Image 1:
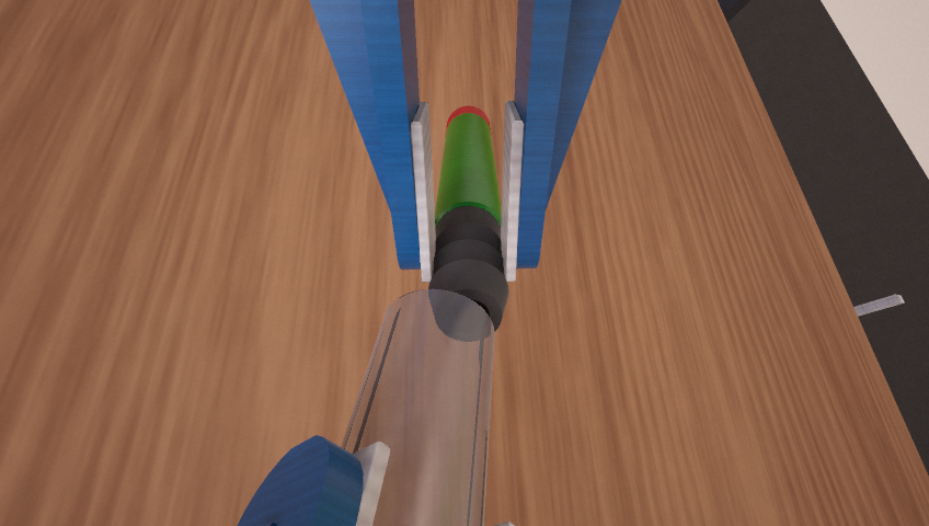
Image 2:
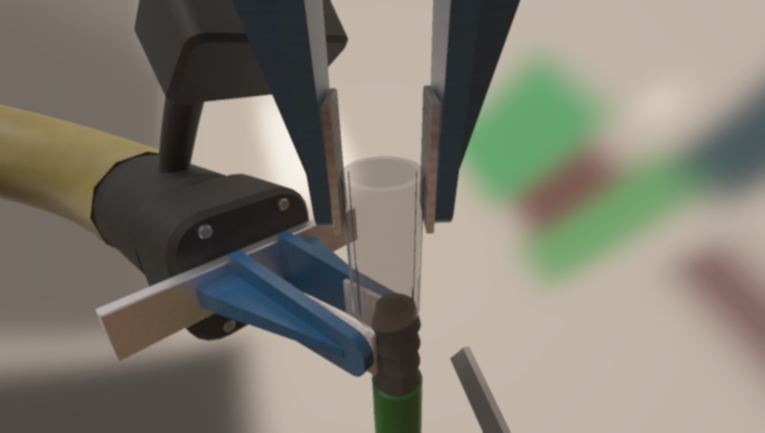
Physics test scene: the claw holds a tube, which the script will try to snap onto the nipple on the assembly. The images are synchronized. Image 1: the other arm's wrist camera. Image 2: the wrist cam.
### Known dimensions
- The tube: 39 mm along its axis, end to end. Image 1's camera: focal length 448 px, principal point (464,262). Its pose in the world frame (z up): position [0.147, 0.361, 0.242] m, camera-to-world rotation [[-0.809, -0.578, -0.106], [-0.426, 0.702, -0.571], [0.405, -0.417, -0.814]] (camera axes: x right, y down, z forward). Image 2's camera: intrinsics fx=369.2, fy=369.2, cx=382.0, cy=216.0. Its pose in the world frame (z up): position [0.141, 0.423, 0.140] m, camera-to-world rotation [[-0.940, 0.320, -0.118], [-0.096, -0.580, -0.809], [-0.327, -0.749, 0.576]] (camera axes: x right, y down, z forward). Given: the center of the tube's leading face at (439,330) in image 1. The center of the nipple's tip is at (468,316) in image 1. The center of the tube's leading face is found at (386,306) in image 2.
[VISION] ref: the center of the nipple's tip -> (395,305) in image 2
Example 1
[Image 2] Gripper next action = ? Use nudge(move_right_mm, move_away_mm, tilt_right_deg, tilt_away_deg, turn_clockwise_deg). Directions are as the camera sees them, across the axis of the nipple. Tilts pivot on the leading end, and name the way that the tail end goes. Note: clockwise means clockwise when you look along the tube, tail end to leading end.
nudge(2.6, 4.0, 0, 7, 0)
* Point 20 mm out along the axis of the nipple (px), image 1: (468,417)
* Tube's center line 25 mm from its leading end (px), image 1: (408,486)
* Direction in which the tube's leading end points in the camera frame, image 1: [0.09, -0.60, 0.79]
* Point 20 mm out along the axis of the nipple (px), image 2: (394,241)
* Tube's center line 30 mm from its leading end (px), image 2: (383,208)
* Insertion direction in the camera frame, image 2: [0.03, 0.91, 0.41]
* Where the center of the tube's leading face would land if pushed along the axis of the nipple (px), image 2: (386,314)
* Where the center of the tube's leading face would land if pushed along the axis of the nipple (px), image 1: (439,319)
